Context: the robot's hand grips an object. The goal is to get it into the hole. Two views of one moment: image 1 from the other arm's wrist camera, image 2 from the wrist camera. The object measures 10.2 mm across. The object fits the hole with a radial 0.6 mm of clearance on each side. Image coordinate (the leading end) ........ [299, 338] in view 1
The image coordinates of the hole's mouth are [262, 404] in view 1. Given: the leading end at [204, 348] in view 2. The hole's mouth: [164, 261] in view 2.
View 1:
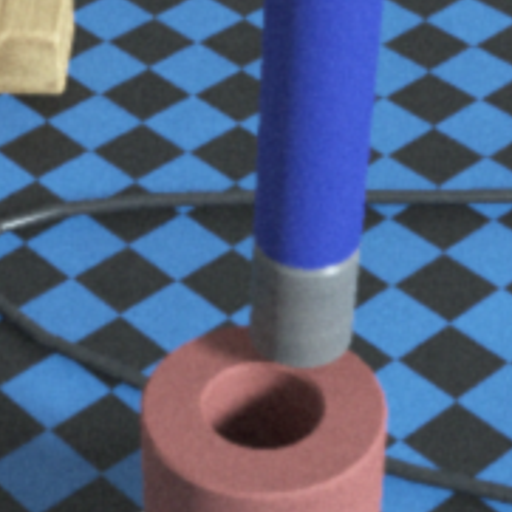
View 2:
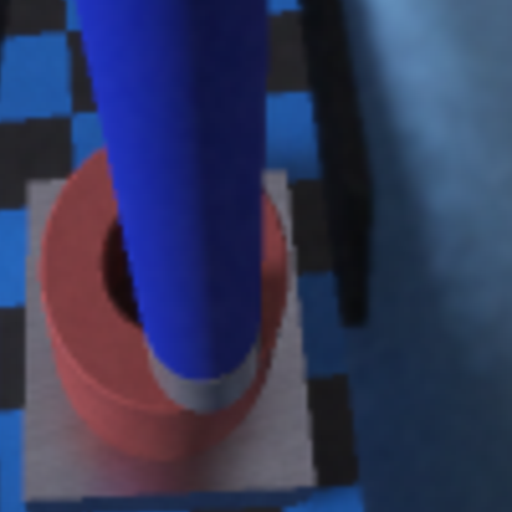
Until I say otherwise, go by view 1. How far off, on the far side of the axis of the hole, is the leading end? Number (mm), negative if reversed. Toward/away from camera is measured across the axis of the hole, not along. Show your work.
View 1: leading end at [299, 338], hole at [262, 404]
View 2: leading end at [204, 348], hole at [164, 261]
Let g be the gap along the axis, d the offset away from view 1's camera, and s the offset to the right in view 1
s ≈ 3.5 mm
In view 1 it looks 6.7 mm out along the axis: 0.71 g + 0.7 d - 0.01 s = 6.7
In view 2 it looks -6.8 mm out along the axis: 0.23 g - 0.6 d - 0.76 s = -6.8
Solving: g = 1.9 mm, d = 7.6 mm
Answer: 7.6
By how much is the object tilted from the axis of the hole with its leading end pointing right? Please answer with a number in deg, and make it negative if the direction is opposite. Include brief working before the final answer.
Leading end at [299, 338]
30 mm back along its center line: [316, 99]
If it were straight, that would be at [307, 92]
The difference has a component of 9.2 px right
At about 11.25 px/mm, that's 9.2 / 11.25 = 0.8 mm
Its back end leans asin(0.8 / 30) = 2° that way, so its leading end points left
Answer: -2
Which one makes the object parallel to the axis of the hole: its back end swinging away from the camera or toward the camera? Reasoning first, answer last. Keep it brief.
If it were straight, the object would be seen about 47° from end-on
It's seen about 45° from end-on
Its back end leans 47 - 45 = 2° toward the camera, so its leading end points away from the camera
Answer: away
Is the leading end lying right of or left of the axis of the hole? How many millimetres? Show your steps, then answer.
Leading end at [299, 338], hole at [262, 404]
Gap along the axis ≈ 1.9 mm
Pushed straight in, it lands at [299, 352]
Its miss has a component of 35.1 px right
Scale that way ≈ 10.16 px/mm
Offset = 35.1 / 10.16 = 3.5 mm
Answer: right, 3.5 mm
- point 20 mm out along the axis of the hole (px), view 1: [265, 247]
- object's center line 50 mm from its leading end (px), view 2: [189, 179]
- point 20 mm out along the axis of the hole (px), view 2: [165, 199]
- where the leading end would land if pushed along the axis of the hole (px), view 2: [203, 353]
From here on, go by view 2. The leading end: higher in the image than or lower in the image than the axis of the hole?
lower
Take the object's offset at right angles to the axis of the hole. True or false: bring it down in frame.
False
